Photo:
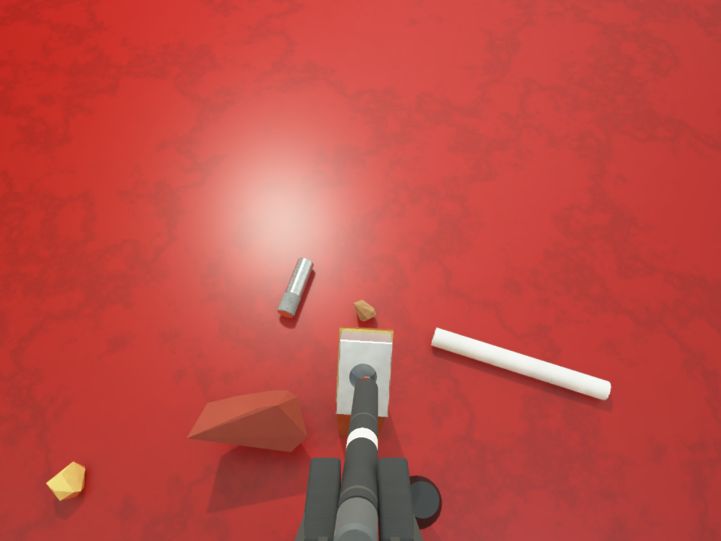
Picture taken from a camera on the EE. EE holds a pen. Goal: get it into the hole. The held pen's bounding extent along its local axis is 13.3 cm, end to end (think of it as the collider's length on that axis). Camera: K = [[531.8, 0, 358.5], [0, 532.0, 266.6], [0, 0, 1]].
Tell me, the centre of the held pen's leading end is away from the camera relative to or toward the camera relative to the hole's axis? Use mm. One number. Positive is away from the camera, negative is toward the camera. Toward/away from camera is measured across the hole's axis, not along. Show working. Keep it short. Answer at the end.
Leading end at (367, 376), hole at (363, 377)
Gap along the axis ≈ 17.5 mm
Pushed straight in, it lands at (367, 366)
Its miss has a component of 10.8 px toward the camera
Scale that way ≈ 1.89 px/mm
Offset = 10.8 / 1.89 = 5.7 mm
Final answer: -5.7
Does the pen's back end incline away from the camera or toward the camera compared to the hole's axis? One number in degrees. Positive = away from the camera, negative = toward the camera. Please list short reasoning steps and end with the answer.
If it were straight, the pen would be seen about 17° from end-on
It's seen about 17° from end-on
Its back end leans 17 - 17 = 0°
Final answer: 0
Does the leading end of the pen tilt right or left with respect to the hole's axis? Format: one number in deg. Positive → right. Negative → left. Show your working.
Leading end at (367, 376)
50 mm back along its center line: (364, 414)
If it were straight, that would be at (367, 414)
The difference has a component of 2.7 px left
At about 2.57 px/mm, that's 2.7 / 2.57 = 1.1 mm
Its back end leans asin(1.1 / 50) = 1° that way, so its leading end points right
Final answer: 1
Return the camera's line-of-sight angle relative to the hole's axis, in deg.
17°
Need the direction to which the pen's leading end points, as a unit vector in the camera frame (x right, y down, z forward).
[0.04, -0.09, 0.99]
